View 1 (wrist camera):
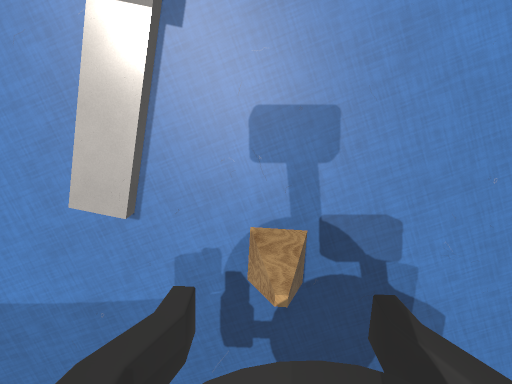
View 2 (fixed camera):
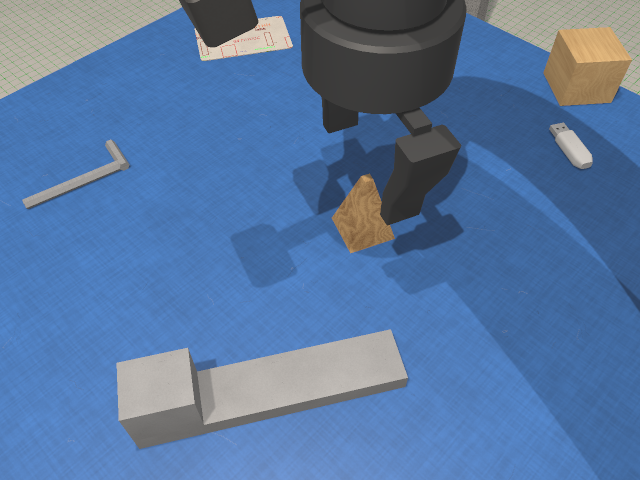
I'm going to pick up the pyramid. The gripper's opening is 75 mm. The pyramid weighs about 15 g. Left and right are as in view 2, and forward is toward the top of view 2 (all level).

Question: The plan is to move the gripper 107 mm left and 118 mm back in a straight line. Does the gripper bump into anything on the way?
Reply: No.
